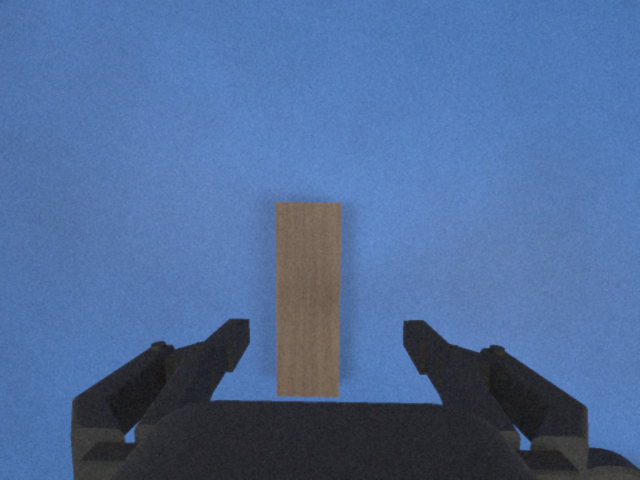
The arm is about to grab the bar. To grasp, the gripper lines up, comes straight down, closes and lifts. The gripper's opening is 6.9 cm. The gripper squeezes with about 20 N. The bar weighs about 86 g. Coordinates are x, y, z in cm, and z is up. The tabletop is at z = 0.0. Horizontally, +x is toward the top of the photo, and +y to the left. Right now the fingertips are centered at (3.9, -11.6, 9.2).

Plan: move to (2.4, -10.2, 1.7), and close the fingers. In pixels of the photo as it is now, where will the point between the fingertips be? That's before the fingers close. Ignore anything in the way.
(306, 310)

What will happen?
It's held firmly, and lifts cleanly.
